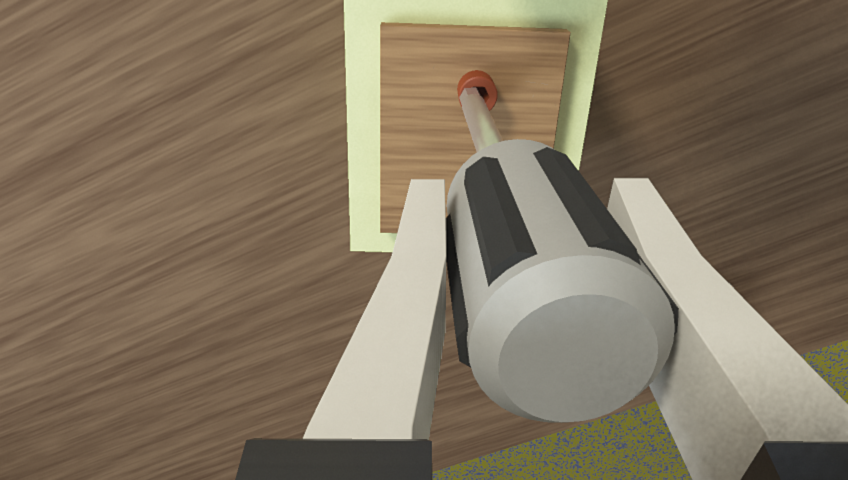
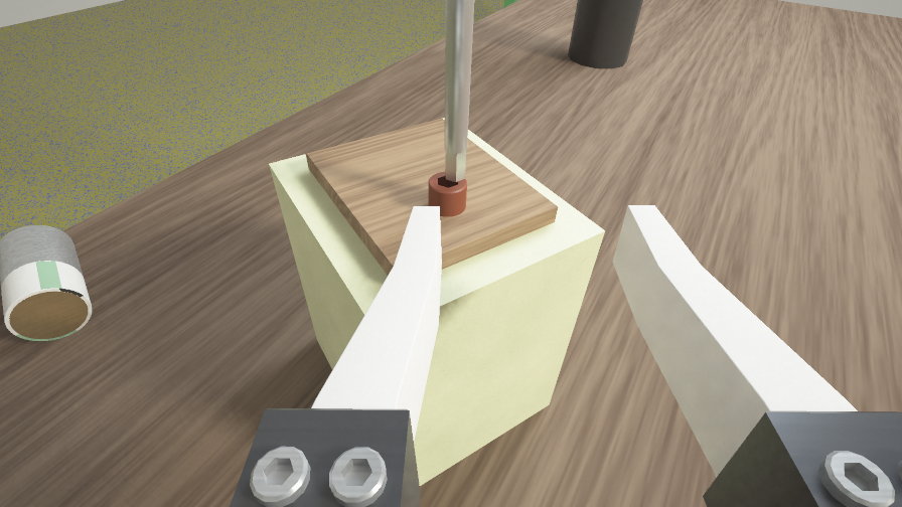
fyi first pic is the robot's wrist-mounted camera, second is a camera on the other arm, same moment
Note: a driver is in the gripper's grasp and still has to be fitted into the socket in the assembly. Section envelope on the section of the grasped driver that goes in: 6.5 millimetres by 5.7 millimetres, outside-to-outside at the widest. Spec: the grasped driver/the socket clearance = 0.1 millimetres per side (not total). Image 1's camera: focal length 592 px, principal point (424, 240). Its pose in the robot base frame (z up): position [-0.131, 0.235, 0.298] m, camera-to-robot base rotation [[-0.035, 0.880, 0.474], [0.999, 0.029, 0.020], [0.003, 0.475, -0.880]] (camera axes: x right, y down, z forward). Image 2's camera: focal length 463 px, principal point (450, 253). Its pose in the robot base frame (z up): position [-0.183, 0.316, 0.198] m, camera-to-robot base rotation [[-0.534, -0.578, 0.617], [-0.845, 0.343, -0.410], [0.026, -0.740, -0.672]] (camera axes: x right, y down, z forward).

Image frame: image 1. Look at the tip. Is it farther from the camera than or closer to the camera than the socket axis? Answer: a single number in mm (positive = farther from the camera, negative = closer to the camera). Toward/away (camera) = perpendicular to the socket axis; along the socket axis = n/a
-0.9
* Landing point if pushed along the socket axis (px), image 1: (469, 96)
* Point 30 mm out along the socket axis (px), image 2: (450, 81)
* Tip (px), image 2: (454, 176)
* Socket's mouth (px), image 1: (478, 96)

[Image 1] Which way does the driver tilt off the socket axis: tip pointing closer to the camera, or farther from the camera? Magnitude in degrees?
Farther, 1°

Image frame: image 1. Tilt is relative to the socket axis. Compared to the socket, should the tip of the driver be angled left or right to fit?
Right.

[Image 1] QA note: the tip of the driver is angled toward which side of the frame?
Left
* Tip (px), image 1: (470, 97)
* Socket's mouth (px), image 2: (447, 181)
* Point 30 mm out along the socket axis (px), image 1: (488, 127)

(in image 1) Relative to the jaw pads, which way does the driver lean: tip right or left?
Left
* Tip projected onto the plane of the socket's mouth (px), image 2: (454, 179)

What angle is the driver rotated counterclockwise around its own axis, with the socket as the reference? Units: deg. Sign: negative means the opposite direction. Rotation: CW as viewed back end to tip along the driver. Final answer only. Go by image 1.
3
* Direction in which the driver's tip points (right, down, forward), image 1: [-0.03, -0.45, 0.89]
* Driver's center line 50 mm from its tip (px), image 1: (491, 150)
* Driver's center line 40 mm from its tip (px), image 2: (458, 37)

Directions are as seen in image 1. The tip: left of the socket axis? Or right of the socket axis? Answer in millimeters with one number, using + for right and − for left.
-2.3
